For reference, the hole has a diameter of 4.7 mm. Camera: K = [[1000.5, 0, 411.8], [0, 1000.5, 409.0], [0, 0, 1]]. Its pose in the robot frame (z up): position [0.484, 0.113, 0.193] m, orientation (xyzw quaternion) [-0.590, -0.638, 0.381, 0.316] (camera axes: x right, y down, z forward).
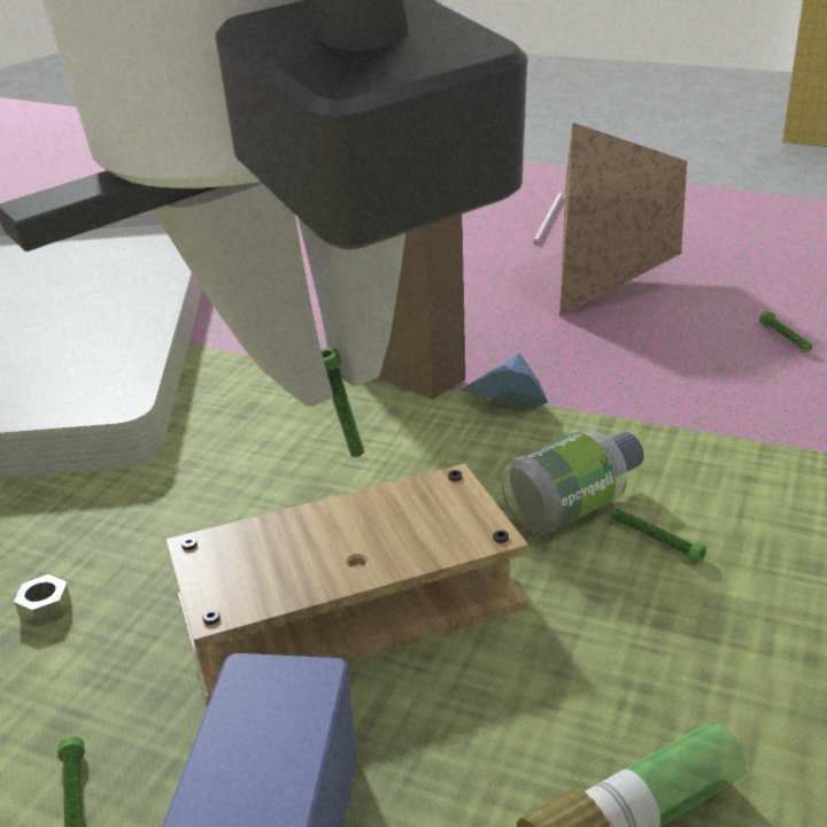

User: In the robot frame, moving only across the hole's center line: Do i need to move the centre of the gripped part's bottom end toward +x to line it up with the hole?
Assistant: yes
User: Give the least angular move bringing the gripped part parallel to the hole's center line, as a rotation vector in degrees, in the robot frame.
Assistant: [-9, -7, 0]
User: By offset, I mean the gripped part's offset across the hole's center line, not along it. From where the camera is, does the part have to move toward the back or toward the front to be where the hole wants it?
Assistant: front
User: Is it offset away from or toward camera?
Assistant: Away
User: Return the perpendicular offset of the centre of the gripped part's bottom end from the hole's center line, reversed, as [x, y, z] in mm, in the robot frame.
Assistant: [4.8, -1.7, 0.0]
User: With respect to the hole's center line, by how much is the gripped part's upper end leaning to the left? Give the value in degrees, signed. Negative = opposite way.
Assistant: 10
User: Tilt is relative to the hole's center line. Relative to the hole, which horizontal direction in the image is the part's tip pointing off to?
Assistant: Right
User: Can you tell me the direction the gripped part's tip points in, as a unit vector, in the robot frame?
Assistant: [-0.12, 0.16, -0.98]
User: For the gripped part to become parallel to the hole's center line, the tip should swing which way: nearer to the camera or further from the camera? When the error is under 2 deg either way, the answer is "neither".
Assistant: nearer
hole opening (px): [357, 560]
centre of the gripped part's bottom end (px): [357, 452]
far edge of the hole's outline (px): [356, 555]
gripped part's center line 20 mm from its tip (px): [337, 390]
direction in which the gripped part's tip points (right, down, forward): [0.21, 0.78, 0.58]
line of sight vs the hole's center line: 51 deg
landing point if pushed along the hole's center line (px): [366, 549]
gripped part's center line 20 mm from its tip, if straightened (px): [351, 384]
